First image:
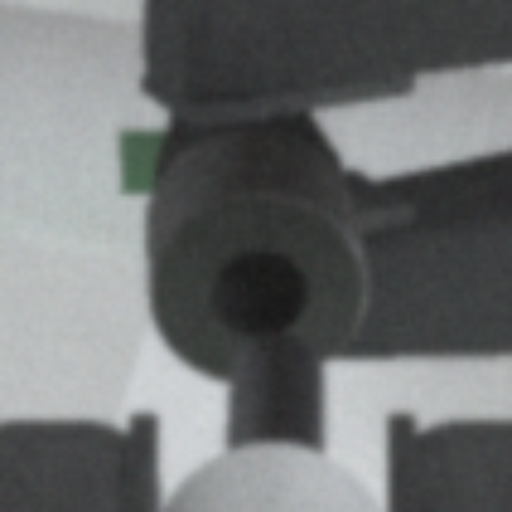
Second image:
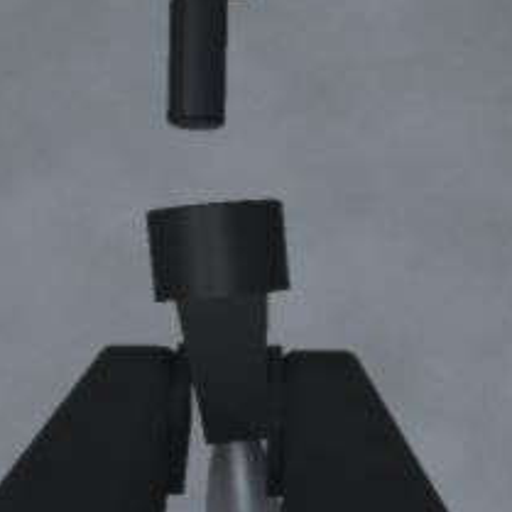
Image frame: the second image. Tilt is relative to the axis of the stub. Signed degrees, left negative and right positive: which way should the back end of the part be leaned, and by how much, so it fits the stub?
-7.0°

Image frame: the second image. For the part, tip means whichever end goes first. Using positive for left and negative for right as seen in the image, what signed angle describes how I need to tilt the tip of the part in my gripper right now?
-7.0°

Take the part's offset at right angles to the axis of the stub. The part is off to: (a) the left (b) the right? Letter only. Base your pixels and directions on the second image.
b

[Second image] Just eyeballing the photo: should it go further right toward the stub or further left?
It should go further left.

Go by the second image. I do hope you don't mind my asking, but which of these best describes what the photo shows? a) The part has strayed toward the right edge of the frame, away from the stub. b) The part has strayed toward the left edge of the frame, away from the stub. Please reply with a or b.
a

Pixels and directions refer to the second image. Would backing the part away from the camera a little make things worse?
Yes

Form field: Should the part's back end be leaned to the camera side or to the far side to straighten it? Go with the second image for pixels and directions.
The back end should be leaned 4.7° to the camera side.

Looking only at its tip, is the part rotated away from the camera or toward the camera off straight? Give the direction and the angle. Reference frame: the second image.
Toward the camera, 4.7°
